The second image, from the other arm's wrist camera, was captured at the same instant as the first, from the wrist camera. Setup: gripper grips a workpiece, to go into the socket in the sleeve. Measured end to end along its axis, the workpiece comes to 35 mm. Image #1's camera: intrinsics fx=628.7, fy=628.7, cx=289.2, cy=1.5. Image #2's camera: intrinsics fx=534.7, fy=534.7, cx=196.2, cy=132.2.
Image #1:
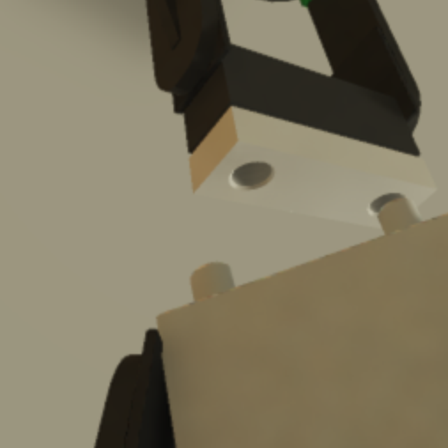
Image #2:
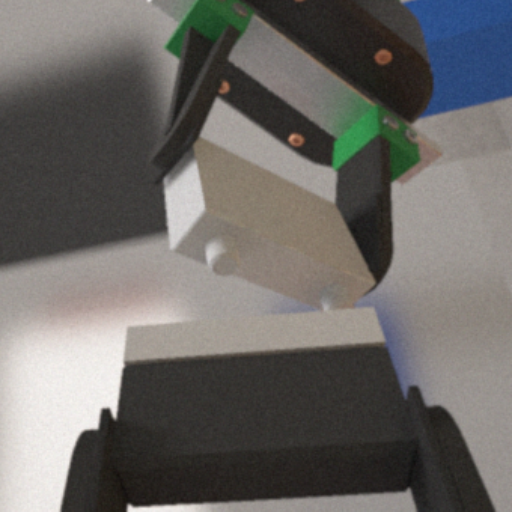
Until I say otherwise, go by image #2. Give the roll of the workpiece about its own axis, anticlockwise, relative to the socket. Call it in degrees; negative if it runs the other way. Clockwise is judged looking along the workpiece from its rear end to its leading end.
40
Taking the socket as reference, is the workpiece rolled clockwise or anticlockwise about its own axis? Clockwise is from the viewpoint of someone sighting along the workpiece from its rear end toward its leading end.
anticlockwise
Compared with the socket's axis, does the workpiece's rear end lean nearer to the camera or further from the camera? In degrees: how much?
0 degrees
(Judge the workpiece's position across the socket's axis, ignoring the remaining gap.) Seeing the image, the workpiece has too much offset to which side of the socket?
The right
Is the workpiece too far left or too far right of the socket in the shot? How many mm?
Right, 8.0 mm
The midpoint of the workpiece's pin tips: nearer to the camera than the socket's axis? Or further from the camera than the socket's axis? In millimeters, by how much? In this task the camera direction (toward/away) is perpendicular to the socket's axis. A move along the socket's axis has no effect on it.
0.3 mm nearer
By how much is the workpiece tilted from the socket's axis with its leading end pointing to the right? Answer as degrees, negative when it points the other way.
6
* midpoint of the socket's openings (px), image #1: (324, 191)
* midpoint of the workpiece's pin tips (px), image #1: (304, 237)
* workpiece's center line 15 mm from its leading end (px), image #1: (338, 337)
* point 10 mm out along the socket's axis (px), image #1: (340, 244)
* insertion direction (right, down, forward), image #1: [-0.22, -0.63, 0.74]
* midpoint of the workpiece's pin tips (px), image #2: (286, 291)
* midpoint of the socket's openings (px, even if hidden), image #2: (251, 341)
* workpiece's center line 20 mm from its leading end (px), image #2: (264, 224)
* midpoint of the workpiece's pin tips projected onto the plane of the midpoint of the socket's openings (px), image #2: (294, 335)
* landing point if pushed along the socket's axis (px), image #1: (289, 181)
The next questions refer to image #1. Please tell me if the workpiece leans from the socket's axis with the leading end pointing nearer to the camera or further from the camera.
nearer
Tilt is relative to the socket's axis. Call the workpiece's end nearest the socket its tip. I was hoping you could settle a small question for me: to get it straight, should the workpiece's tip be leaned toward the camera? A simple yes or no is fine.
No
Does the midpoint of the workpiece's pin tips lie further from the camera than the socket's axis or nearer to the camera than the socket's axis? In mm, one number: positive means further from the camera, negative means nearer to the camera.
-6.1
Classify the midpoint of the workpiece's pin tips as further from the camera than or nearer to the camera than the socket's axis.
nearer
